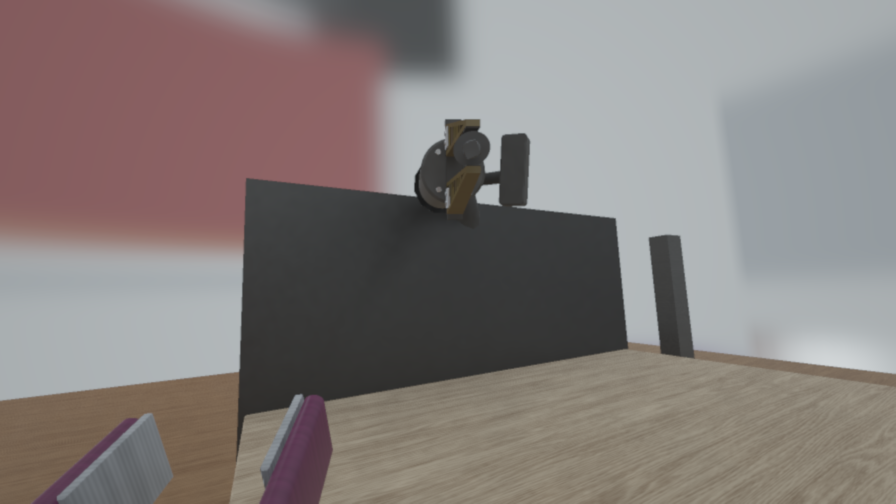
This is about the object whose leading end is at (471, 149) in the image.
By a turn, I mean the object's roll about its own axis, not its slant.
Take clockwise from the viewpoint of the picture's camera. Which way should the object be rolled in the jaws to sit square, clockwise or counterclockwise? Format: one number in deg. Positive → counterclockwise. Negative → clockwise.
-21

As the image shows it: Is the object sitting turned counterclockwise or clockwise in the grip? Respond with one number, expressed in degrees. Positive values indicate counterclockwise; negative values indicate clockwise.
+21

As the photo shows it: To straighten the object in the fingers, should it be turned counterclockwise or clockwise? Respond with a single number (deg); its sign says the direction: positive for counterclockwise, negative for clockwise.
-21
